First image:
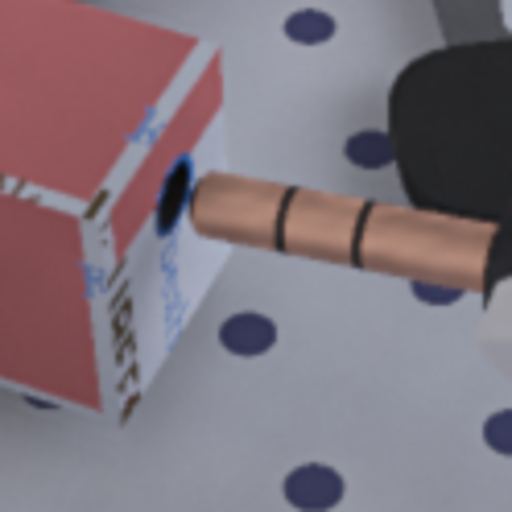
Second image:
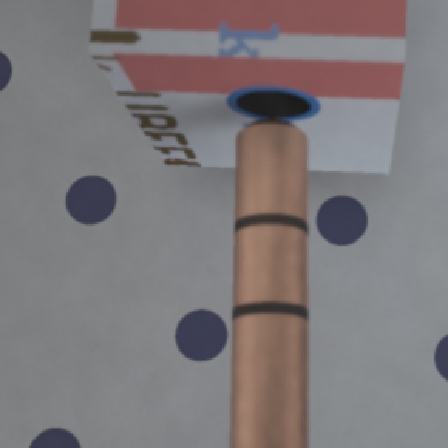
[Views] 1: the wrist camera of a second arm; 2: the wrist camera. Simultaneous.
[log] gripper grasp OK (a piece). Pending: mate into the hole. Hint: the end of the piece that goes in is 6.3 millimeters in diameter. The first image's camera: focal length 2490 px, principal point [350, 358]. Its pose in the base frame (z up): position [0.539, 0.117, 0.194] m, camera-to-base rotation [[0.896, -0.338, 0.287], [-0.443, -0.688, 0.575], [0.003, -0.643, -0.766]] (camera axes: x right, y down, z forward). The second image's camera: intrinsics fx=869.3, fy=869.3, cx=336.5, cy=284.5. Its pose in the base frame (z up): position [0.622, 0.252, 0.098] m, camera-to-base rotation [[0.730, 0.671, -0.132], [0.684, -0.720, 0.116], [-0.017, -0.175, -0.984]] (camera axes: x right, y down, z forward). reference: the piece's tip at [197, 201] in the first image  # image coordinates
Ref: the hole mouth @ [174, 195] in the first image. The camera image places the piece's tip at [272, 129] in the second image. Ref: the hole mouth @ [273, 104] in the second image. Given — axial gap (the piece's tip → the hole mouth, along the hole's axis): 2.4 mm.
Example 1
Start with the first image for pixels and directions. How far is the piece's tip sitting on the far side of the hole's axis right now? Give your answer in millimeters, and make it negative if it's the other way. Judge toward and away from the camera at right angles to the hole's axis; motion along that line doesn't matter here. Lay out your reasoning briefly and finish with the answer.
The first image: tip at [197, 201], hole at [174, 195]
The second image: tip at [272, 129], hole at [273, 104]
Let g be the gap along the axis, d the offset away from the first image's camera, and s the offset downward in the first image
s ≈ -0.1 mm
In the first image it looks 2.2 mm out along the axis: 0.94 g + 0.33 d = 2.2
In the second image it looks 0.0 mm across the axis (right is positive): 0.73 d - 0.69 s = 0.0
Solving: g = 2.4 mm, d = -0.1 mm
Answer: -0.1
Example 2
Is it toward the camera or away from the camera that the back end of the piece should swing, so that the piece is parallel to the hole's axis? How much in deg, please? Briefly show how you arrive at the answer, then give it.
Tip at [197, 201]
20 mm back along its center line: [399, 241]
If it were straight, that would be at [395, 264]
The difference has a component of 1.8 px toward the camera
At about 2.68 px/mm, that's 1.8 / 2.68 = 0.7 mm
Its back end leans asin(0.7 / 20) = 2° that way, so its tip points away from the camera
Answer: away, 2°
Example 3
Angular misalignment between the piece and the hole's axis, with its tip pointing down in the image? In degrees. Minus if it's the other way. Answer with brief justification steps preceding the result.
Tip at [197, 201]
20 mm back along its center line: [399, 241]
If it were straight, that would be at [395, 264]
The difference has a component of 22.9 px up in the image
At about 10.97 px/mm, that's 22.9 / 10.97 = 2.1 mm
Its back end leans asin(2.1 / 20) = 6° that way, so its tip points down in the image
Answer: 6
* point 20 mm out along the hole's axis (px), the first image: [370, 257]
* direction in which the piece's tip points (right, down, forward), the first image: [-0.94, -0.20, 0.29]
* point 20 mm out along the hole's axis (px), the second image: [260, 327]
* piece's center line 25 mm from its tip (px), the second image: [269, 413]
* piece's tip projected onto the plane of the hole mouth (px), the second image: [273, 103]
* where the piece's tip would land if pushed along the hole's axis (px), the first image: [174, 194]
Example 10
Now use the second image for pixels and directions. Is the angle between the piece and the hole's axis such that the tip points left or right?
left
